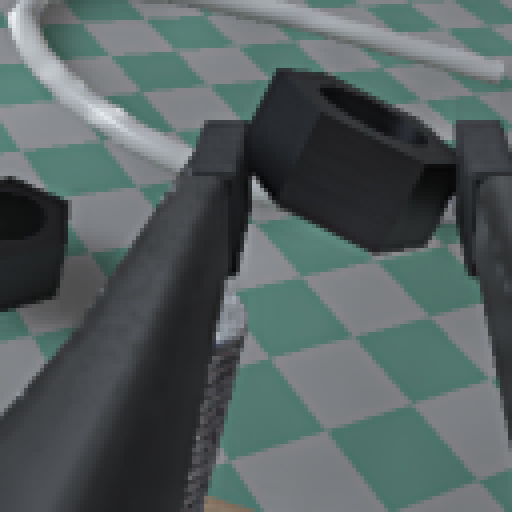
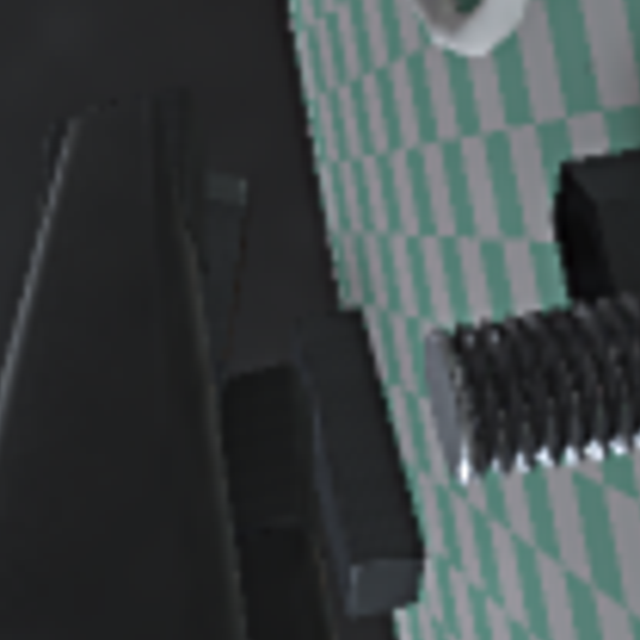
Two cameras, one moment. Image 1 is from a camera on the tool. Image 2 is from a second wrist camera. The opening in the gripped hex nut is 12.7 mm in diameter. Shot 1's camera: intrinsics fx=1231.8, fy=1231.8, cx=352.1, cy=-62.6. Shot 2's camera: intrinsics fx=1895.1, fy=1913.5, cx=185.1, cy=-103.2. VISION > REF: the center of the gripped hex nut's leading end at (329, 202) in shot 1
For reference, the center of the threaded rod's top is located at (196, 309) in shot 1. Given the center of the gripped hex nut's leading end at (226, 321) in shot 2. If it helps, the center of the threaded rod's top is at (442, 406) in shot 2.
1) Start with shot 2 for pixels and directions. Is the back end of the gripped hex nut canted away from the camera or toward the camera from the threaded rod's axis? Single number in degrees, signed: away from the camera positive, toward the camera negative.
1
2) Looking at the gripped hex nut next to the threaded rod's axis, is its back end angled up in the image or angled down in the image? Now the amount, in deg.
19 deg up
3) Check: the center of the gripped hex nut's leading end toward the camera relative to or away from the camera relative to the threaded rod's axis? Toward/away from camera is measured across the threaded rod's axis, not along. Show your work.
Shot 2: leading end at (226, 321), threaded rod at (442, 406)
Shot 1: leading end at (329, 202), threaded rod at (196, 309)
Let g be the gap along the axis, d the offset away from shot 2's camera, and s the offset downward in shot 2
s ≈ -8.7 mm
In shot 2 it looks 14.2 mm out along the axis: 0.98 g + 0.18 d + 0.01 s = 14.2
In shot 1 it looks 11.0 mm across the axis (right is positive): -0.66 d - 0.75 s = 11.0
Solving: g = 15.8 mm, d = -6.8 mm
Final answer: toward
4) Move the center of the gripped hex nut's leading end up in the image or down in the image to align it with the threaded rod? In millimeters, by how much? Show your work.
Leading end at (226, 321), threaded rod at (442, 406)
Gap along the axis ≈ 15.8 mm
Pushed straight on, it lands at (436, 284)
Its miss has a component of 120.8 px up in the image
Scale that way ≈ 13.87 px/mm
Offset = 120.8 / 13.87 = 8.7 mm
Final answer: 8.7 mm down
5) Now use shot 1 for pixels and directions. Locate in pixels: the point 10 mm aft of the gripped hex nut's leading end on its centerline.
(373, 116)
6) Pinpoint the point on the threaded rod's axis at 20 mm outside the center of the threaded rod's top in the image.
(232, 147)
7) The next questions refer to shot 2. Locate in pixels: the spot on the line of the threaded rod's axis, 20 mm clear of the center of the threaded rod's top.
(184, 453)
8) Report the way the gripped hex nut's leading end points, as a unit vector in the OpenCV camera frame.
[0.99, 0.17, -0.01]
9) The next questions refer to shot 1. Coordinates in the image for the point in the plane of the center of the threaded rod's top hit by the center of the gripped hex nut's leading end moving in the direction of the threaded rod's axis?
(297, 326)
